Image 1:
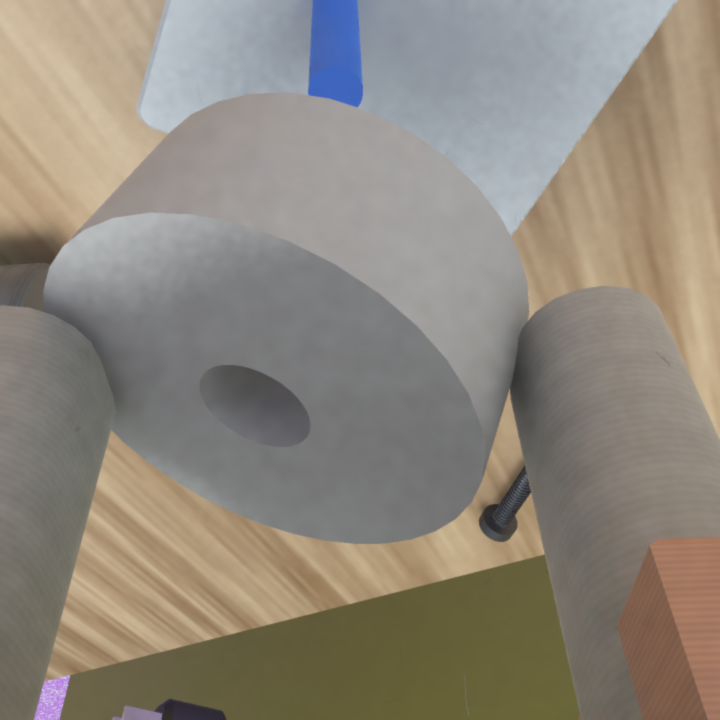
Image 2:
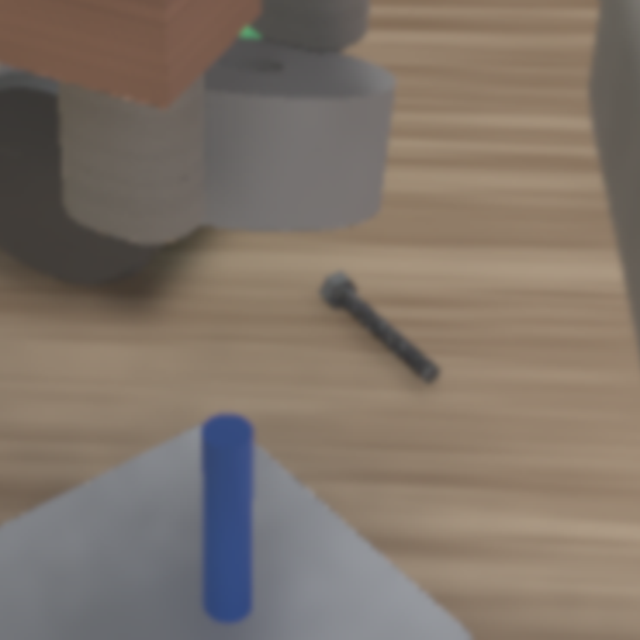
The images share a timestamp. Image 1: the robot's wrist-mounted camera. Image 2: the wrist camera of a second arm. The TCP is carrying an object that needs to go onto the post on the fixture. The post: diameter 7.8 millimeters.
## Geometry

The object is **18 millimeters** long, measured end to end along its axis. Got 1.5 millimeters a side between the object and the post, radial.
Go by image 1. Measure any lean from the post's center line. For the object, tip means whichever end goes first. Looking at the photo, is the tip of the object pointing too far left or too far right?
It's pointing too far right.
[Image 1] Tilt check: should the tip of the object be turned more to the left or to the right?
left
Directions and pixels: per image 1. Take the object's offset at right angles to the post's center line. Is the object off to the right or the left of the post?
It's off to the left.
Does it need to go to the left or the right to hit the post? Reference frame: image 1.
right
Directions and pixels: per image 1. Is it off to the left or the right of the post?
left
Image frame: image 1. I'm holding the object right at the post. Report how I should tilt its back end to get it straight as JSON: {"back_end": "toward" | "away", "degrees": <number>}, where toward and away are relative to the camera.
{"back_end": "toward", "degrees": 4.7}
